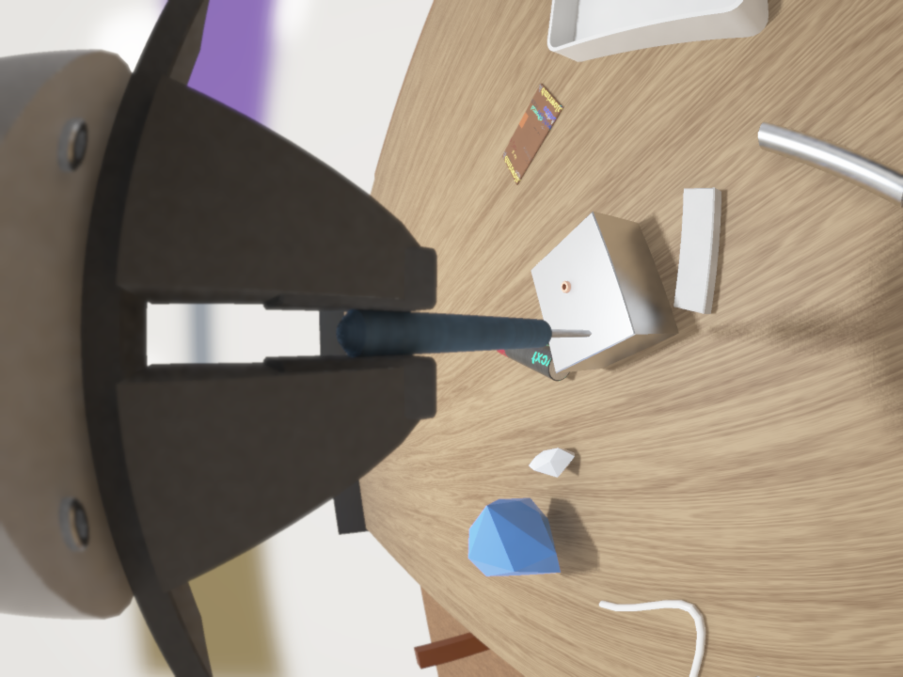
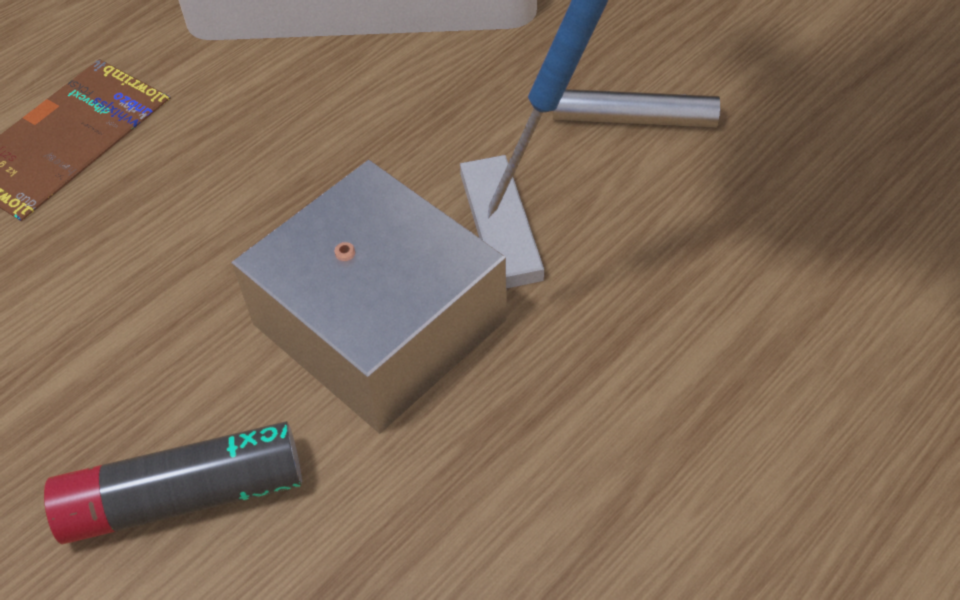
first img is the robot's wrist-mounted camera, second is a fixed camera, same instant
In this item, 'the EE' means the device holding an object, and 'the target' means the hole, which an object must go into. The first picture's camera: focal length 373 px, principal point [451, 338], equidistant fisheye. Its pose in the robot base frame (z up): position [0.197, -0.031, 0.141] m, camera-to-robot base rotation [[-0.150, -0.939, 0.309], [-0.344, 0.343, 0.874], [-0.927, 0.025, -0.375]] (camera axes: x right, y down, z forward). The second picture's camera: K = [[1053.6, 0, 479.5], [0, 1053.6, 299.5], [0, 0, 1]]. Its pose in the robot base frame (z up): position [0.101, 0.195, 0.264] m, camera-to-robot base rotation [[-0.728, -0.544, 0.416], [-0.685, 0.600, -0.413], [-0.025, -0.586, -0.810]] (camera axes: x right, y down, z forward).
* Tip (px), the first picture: [591, 333]
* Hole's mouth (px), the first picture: [564, 286]
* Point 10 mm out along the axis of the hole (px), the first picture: [547, 285]
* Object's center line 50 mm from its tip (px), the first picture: [516, 333]
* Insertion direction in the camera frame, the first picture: [0.93, -0.02, 0.37]
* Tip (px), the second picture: [488, 218]
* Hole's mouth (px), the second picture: [344, 249]
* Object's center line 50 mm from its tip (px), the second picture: [560, 62]
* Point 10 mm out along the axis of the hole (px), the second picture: [339, 226]
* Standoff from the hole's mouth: 16.8 mm
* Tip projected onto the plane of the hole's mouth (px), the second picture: [489, 256]
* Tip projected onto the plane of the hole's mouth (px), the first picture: [622, 332]
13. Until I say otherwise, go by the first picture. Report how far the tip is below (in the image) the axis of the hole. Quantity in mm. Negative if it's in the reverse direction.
18.6
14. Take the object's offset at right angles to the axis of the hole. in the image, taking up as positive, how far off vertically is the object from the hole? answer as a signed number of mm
-18.6 mm
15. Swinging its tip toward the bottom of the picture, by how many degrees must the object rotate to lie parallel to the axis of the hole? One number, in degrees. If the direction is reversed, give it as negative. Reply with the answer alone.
-3
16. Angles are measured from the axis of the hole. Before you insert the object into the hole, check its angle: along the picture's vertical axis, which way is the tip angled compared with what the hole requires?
Down
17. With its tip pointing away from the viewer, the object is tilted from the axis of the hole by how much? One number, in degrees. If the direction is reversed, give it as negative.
25
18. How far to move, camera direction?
37.1 mm away from the camera.
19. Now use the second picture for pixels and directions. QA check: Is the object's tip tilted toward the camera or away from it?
The tip is tilted 9° toward the camera.
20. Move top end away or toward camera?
toward
